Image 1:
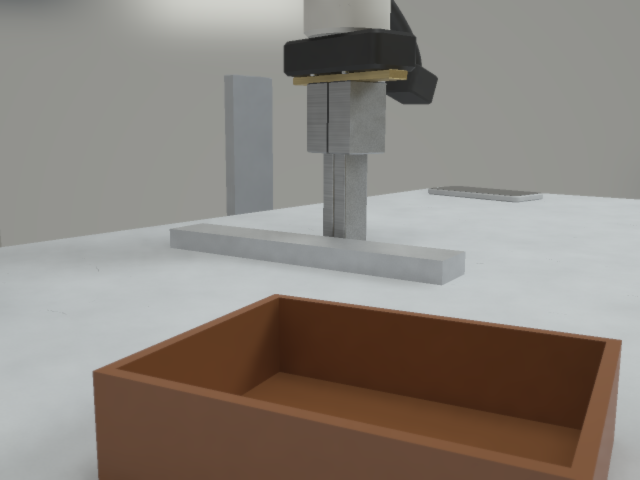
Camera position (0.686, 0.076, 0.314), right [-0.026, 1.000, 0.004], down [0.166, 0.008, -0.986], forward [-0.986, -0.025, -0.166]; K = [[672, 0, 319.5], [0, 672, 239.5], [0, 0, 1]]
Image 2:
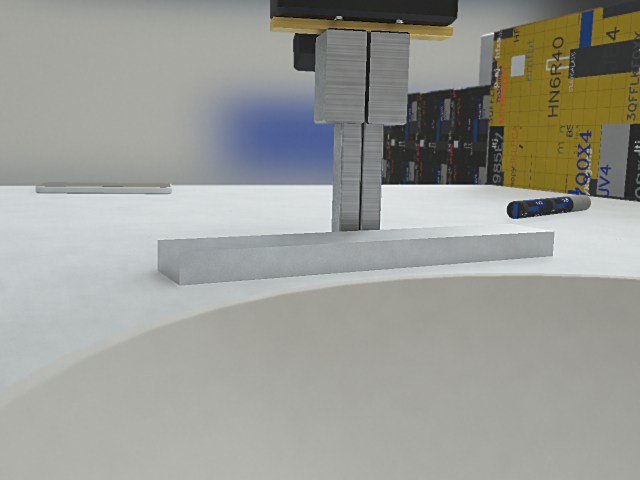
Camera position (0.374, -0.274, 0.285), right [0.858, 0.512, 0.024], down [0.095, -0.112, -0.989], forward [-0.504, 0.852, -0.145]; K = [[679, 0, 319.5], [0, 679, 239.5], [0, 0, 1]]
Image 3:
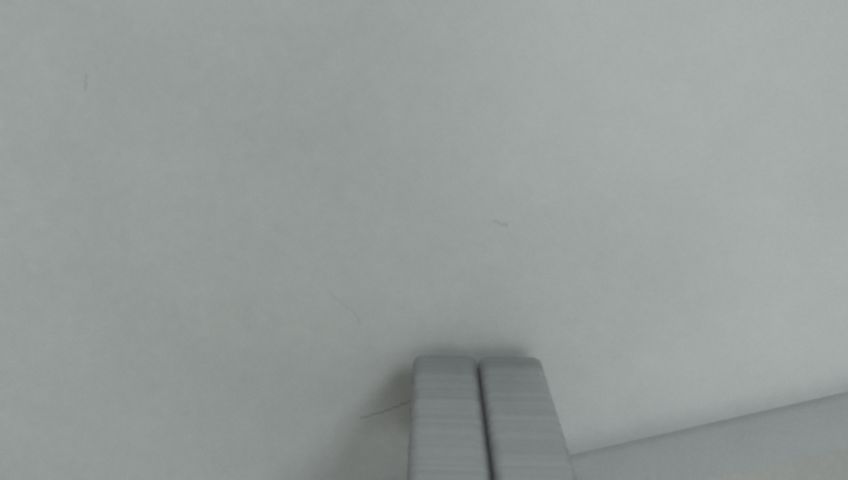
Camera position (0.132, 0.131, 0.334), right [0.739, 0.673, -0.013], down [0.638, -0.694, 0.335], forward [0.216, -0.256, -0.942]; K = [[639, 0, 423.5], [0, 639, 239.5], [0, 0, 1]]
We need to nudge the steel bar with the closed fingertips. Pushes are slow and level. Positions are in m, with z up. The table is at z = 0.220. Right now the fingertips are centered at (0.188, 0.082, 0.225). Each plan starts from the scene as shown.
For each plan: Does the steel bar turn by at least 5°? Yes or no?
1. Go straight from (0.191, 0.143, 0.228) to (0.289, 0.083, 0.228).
Yes
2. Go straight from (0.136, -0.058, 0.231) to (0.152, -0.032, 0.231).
No
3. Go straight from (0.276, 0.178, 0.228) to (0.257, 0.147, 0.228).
No
